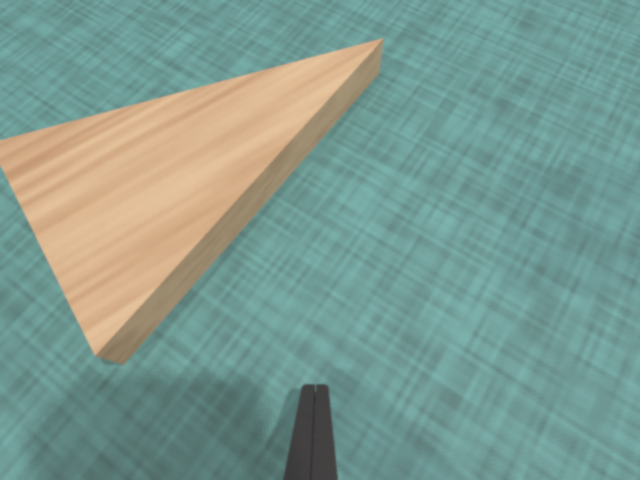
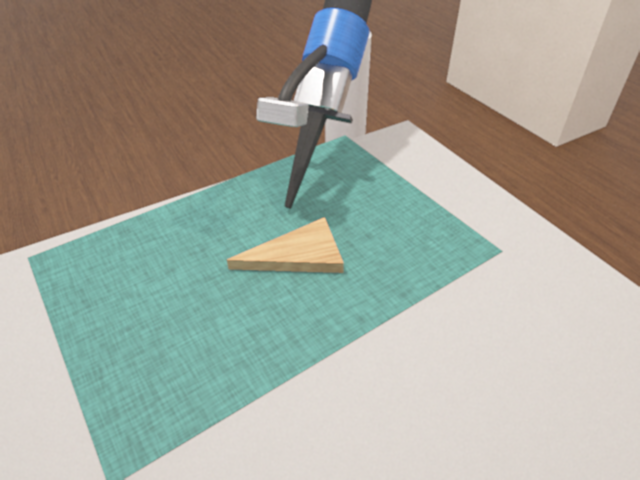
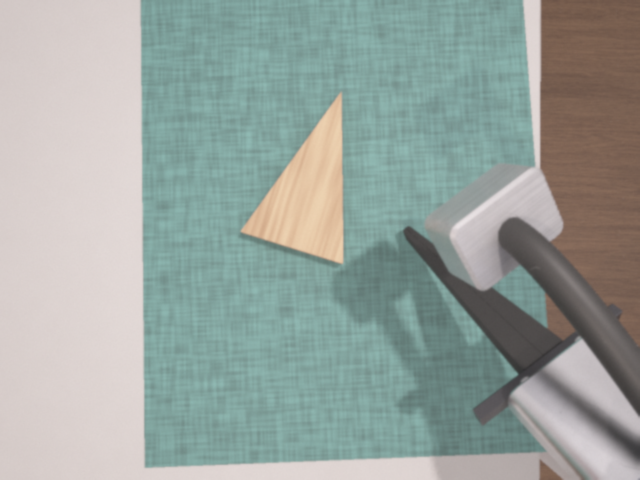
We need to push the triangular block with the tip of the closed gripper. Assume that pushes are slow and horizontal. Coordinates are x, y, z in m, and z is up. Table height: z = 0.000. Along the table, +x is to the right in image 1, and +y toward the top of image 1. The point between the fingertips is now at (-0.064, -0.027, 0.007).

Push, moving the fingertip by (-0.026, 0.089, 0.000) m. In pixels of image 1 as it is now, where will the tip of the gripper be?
(238, 108)

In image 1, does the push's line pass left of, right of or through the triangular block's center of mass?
Right of it

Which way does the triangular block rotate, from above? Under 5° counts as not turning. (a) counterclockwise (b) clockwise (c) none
a

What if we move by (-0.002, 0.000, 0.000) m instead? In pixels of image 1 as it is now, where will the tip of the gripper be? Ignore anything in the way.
(306, 397)

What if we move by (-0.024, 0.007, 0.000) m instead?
(218, 368)
